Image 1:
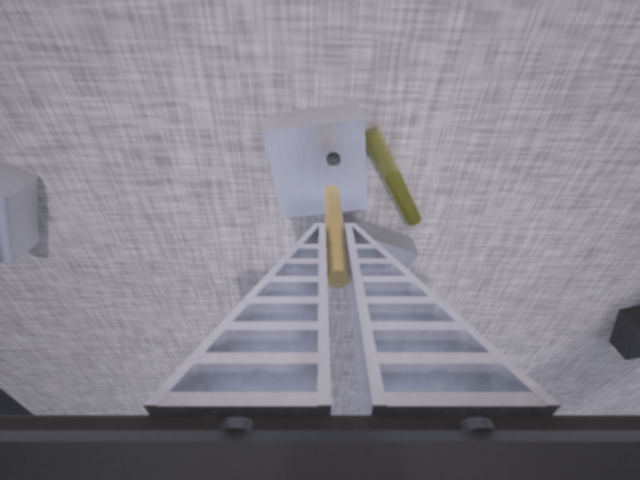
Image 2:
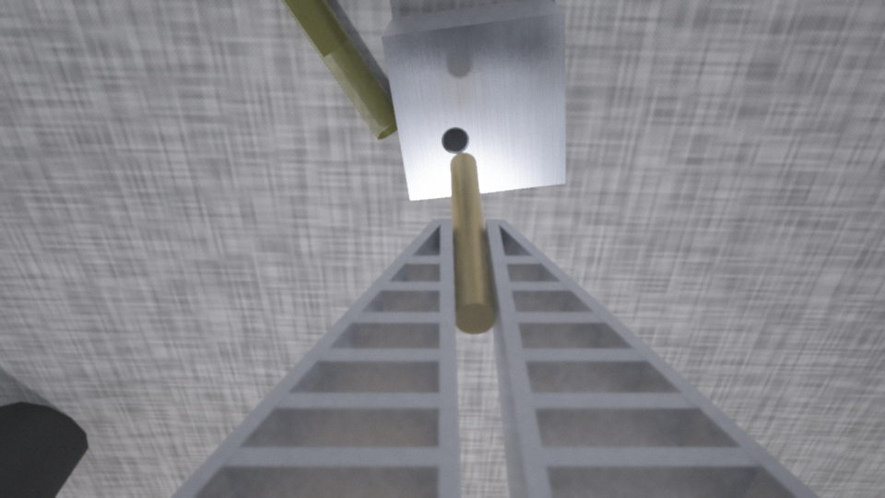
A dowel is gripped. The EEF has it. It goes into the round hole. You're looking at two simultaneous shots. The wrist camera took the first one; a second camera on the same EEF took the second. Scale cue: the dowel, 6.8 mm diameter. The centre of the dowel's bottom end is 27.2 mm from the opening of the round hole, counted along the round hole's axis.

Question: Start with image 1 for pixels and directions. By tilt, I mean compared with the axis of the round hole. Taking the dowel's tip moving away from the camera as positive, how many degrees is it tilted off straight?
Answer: 3°
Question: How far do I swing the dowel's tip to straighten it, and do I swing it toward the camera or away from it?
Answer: 3°, toward the camera
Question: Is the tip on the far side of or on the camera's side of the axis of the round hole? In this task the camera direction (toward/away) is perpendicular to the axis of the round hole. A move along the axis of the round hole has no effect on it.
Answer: far side
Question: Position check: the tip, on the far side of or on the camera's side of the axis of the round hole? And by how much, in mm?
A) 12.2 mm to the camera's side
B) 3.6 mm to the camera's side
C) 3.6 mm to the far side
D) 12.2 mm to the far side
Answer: C
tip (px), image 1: (331, 192)
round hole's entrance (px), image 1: (333, 159)
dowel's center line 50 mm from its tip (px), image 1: (337, 263)
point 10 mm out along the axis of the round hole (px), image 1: (334, 167)
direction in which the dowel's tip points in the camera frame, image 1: [0.00, -0.57, 0.82]
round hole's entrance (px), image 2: (455, 140)
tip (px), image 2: (463, 165)
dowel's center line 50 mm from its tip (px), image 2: (472, 290)
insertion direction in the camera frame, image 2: [0.01, -0.53, 0.85]
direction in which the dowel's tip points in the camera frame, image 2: [0.00, -0.57, 0.82]
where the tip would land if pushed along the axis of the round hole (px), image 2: (461, 128)
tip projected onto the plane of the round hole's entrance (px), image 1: (329, 166)
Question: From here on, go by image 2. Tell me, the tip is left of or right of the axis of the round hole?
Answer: right
